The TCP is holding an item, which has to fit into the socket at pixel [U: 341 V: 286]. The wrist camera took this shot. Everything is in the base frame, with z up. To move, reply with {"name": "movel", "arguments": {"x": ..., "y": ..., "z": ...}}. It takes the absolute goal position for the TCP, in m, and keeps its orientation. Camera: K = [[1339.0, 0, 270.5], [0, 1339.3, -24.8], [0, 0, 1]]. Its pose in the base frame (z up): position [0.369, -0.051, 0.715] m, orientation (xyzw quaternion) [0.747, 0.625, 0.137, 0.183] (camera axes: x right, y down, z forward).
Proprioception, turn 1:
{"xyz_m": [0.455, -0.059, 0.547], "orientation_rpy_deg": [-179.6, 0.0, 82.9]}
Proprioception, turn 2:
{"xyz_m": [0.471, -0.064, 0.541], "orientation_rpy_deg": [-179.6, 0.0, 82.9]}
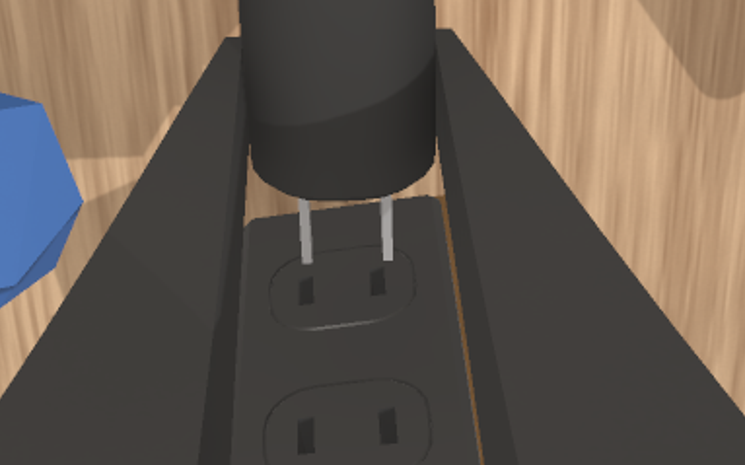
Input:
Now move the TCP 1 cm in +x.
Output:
{"name": "movel", "arguments": {"x": 0.481, "y": -0.064, "z": 0.541}}
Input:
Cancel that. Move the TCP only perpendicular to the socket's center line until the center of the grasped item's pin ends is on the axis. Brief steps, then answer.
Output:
Now at [0.471, -0.064, 0.541]
Move by [0.000, -0.004, -0.016]
x: 0.471 + 0.000 = 0.471
y: -0.064 - 0.004 = -0.068
z: 0.541 - 0.016 = 0.525
Answer: {"name": "movel", "arguments": {"x": 0.471, "y": -0.068, "z": 0.525}}
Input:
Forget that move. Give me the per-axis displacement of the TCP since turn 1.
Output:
[0.016, -0.005, -0.006]
